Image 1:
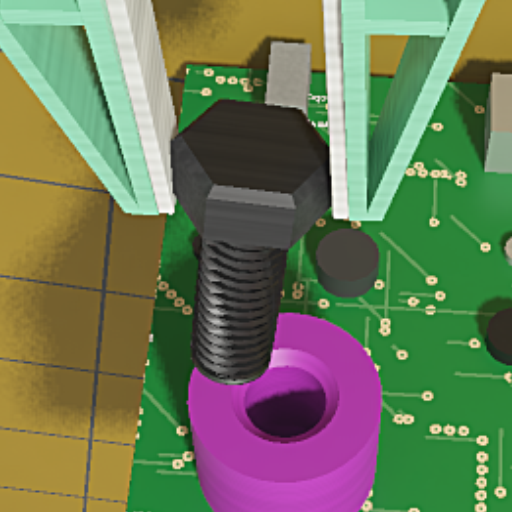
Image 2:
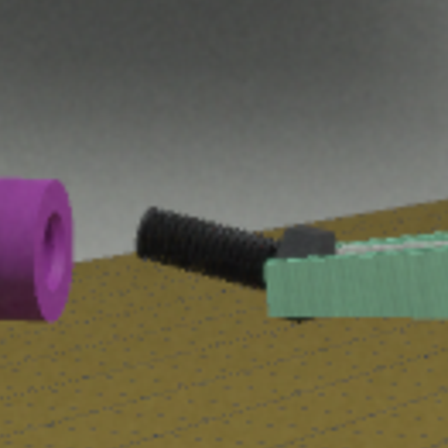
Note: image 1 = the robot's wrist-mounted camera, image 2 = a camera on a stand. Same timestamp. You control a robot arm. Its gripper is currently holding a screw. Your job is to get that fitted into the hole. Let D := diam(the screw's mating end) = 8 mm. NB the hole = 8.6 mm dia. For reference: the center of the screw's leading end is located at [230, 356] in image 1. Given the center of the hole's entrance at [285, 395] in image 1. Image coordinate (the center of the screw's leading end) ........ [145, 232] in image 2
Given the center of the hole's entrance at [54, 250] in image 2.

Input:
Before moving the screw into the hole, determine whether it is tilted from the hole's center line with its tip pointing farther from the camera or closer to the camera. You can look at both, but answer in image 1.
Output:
Closer
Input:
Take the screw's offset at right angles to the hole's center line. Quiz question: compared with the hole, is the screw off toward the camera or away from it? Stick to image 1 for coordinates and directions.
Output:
Toward it
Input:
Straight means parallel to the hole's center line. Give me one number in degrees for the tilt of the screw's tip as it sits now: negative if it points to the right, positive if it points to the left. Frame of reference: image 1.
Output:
+7°
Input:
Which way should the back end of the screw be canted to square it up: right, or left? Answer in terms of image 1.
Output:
It should be canted left.
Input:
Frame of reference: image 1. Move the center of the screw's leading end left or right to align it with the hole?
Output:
Right
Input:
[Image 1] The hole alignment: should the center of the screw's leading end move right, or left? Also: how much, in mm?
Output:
5.2 mm right
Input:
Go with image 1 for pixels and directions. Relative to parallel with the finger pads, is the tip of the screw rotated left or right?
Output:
Left
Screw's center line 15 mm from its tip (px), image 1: [244, 246]
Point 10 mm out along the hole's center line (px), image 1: [284, 346]
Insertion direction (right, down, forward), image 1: [-0.05, 0.47, 0.88]
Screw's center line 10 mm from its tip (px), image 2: [210, 249]
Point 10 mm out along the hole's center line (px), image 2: [121, 253]
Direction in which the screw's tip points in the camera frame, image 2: [-0.89, -0.21, 0.41]
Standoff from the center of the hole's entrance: 12.2 mm
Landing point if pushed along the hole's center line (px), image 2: [64, 229]
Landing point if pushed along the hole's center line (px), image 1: [235, 415]
